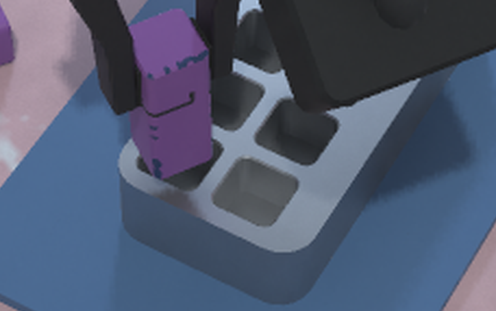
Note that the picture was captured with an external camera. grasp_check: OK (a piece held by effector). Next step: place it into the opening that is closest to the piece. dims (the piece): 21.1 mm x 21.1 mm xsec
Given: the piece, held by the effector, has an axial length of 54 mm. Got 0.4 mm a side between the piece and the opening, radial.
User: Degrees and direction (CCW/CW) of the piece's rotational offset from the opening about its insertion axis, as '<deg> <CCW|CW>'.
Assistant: 34 CW
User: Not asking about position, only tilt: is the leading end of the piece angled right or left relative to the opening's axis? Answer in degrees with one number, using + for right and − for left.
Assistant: 2
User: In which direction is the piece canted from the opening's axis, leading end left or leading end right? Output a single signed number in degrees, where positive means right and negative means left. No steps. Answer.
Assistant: 2
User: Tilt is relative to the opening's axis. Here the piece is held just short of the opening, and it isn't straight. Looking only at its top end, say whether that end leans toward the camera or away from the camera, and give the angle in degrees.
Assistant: Toward the camera, 2°
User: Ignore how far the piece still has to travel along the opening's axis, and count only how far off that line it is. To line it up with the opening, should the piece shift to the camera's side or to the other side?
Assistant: the other side
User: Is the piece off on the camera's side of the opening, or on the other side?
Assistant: the camera's side
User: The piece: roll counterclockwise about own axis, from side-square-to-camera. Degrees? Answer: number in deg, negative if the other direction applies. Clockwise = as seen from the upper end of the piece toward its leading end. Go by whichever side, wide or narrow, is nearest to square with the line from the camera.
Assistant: 22
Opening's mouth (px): (179, 155)
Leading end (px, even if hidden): (172, 146)
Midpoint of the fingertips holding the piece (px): (166, 79)
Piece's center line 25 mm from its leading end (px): (168, 99)
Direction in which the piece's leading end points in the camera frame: [0.00, 0.50, 0.87]
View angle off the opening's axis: 37°
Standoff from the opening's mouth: 10.4 mm
